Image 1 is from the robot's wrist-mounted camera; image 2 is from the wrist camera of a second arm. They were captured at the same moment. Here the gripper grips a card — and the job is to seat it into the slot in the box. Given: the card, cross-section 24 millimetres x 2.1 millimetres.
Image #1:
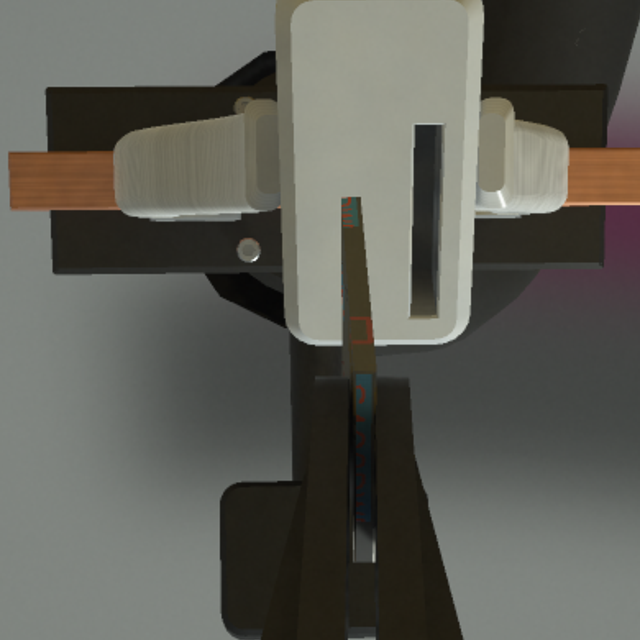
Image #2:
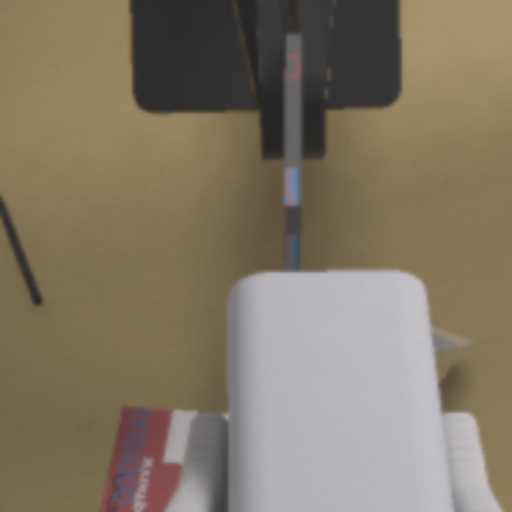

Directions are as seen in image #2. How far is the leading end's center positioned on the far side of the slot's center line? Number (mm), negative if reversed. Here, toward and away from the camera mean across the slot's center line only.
-1.0

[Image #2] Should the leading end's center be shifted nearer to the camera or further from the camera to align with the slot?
Further

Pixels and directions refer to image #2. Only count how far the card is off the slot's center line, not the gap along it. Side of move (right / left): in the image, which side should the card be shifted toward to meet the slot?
Right

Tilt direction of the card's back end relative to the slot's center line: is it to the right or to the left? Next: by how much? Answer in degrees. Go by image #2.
2.3 degrees right

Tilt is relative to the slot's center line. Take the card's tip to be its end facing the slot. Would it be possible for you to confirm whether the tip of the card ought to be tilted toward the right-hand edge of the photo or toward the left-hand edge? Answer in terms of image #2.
It ought to be tilted toward the right-hand edge.

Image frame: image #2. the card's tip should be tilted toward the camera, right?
yes
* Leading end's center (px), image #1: [350, 290]
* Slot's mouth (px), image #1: [425, 225]
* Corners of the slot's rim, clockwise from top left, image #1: [414, 125], [442, 125], [436, 316], [410, 316]
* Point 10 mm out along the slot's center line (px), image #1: [429, 263]
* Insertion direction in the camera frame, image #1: [0.00, -0.58, 0.81]
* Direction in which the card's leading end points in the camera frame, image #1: [-0.03, -0.65, 0.76]
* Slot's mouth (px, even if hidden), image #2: [369, 356]
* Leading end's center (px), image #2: [292, 264]
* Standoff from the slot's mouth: 15.8 mm
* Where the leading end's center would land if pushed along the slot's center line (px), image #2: [296, 356]
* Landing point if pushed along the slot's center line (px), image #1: [350, 228]
